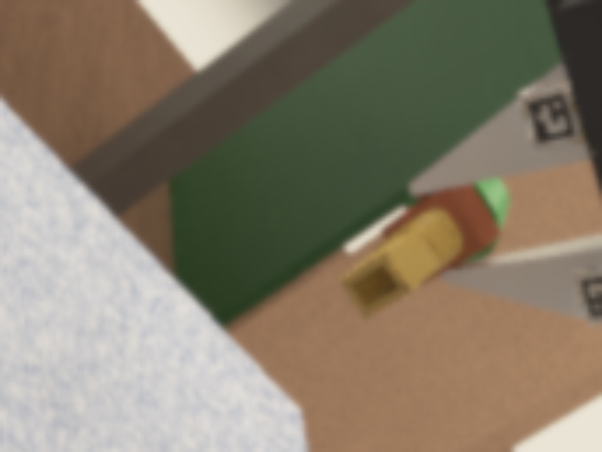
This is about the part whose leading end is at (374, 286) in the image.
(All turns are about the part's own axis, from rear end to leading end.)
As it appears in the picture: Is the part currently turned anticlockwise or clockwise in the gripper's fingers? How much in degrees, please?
16° anticlockwise

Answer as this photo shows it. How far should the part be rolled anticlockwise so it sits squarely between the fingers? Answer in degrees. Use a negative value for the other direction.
-16

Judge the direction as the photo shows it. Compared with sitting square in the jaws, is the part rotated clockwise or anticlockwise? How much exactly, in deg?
16° anticlockwise

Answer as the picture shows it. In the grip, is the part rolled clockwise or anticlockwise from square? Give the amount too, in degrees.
16° anticlockwise
